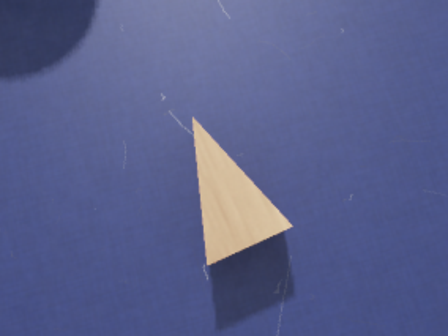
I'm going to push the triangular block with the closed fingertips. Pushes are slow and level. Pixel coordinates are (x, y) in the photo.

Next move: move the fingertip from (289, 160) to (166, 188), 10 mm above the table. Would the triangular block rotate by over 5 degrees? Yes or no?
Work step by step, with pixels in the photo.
In the photo, it goes mostly left.
The center of mass is at (229, 204).
The push's line passes above the center of mass.
Pushing left, above the center of mass, turns it counterclockwise.
Answer: Yes
